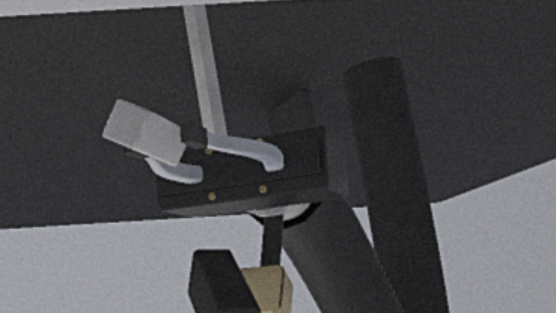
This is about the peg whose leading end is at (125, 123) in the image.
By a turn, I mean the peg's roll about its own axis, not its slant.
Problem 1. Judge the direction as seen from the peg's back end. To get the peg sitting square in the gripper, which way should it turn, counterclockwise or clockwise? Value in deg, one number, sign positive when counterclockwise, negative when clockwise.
-30
